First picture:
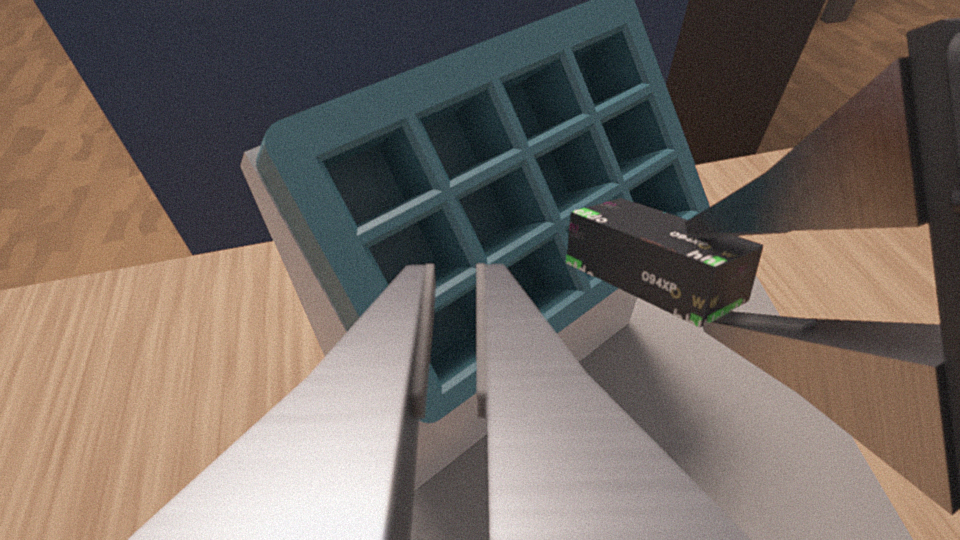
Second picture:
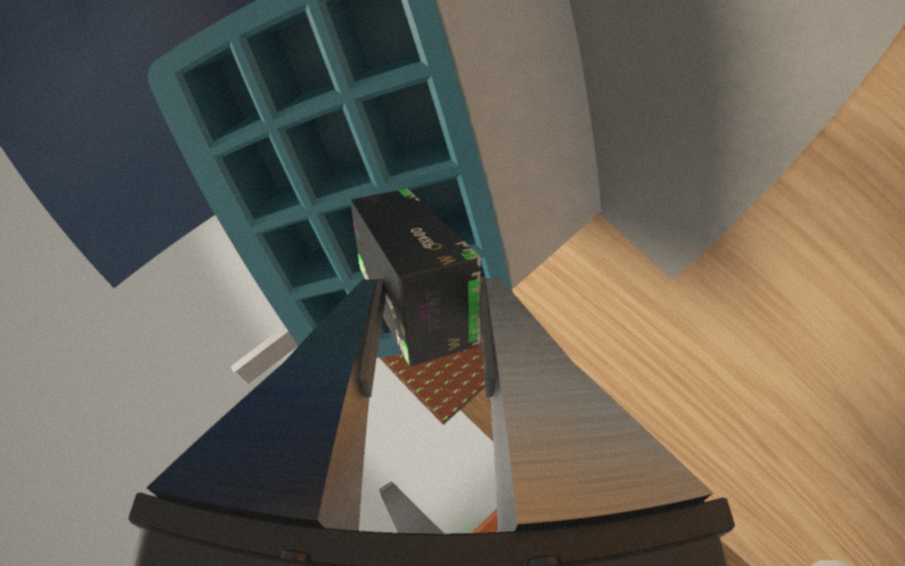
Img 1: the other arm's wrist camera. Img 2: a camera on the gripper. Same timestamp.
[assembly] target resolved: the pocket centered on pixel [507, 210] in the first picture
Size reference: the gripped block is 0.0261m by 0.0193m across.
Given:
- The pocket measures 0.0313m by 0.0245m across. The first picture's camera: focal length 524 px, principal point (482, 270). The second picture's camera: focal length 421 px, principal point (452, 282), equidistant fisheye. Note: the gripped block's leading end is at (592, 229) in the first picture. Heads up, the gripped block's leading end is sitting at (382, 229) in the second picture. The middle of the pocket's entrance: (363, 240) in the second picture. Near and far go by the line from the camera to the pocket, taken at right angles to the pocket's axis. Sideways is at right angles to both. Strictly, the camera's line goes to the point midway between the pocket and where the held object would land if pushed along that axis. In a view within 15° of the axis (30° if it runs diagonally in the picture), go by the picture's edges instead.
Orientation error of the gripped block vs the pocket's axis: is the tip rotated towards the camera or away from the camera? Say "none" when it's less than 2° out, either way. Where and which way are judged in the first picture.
Towards
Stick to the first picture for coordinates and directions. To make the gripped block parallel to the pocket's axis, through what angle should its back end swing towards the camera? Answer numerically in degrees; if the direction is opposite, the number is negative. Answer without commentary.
+8
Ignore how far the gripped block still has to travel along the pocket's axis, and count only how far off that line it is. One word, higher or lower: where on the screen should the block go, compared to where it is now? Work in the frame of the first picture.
higher
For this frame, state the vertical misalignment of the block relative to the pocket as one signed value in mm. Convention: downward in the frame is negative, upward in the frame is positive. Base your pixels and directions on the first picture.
-12.2 mm
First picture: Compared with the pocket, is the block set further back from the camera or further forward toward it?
Further back
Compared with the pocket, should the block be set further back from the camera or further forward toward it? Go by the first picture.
Further forward
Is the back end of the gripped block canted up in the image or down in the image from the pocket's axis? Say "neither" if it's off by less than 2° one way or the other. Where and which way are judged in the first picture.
Down
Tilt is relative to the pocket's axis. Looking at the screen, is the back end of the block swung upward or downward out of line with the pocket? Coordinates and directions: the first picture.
downward
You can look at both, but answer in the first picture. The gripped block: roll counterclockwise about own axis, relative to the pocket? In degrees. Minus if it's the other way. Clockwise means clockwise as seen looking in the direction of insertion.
-15
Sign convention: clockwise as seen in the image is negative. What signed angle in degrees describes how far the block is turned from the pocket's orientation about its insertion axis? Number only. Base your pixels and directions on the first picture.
-15
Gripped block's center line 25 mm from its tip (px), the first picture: (649, 252)
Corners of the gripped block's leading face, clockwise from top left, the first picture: (570, 212), (619, 199), (613, 245), (566, 261)
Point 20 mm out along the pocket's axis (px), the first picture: (535, 204)
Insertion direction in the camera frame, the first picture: [-0.46, 0.01, 0.89]
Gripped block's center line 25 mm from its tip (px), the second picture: (405, 261)
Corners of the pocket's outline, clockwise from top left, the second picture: (322, 216), (377, 200), (403, 263), (352, 275)
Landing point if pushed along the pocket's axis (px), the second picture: (391, 197)
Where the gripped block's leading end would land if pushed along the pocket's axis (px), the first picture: (554, 234)
